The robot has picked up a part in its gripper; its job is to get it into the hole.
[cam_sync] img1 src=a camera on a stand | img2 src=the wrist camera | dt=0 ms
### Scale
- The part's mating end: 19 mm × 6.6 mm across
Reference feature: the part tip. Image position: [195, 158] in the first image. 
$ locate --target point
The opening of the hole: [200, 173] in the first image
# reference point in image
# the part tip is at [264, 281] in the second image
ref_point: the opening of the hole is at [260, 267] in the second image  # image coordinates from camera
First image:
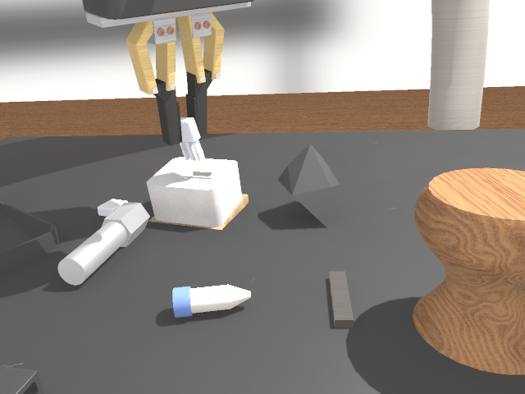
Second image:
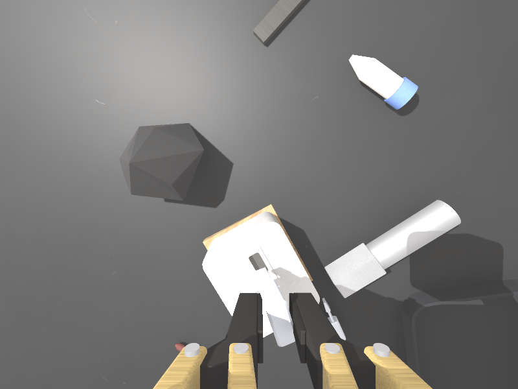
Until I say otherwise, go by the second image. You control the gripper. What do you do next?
Tilt the part's back end 7° left and 5° toward the camera, pivoting on its tip. Roll it 12° counterclockwise, as seen from its back end. Move the part 1 mm left and 3 mm toward the camera. Then guide it straight in.
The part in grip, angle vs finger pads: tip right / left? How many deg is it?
11° left
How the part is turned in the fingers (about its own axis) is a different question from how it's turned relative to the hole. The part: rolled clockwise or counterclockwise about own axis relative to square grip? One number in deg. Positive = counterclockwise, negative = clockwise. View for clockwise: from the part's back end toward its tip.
17
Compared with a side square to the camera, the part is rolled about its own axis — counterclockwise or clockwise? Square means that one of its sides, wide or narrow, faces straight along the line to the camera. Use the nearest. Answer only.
clockwise
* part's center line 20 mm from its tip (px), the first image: [187, 138]
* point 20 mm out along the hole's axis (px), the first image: [197, 153]
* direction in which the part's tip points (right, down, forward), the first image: [0.25, 0.83, 0.50]
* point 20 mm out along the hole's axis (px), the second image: [262, 281]
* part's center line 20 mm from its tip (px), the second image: [272, 301]
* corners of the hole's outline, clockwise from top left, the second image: [247, 257], [258, 251], [272, 277], [262, 282]
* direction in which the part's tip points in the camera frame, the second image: [-0.20, -0.17, 0.97]
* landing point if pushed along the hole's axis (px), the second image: [262, 271]
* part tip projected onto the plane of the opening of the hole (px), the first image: [197, 173]
